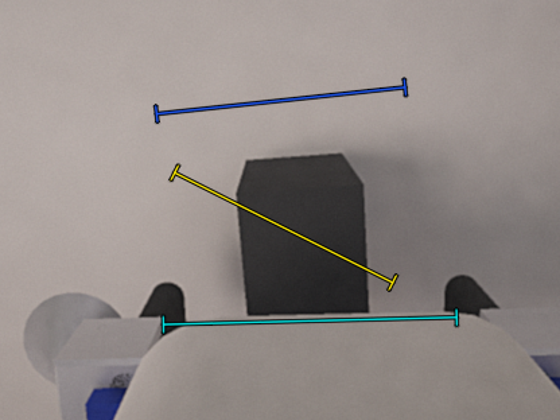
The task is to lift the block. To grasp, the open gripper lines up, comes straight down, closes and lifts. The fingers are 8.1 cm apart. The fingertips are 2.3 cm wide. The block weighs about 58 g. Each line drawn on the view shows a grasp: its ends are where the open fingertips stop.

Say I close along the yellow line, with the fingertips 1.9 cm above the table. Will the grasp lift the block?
Yes.
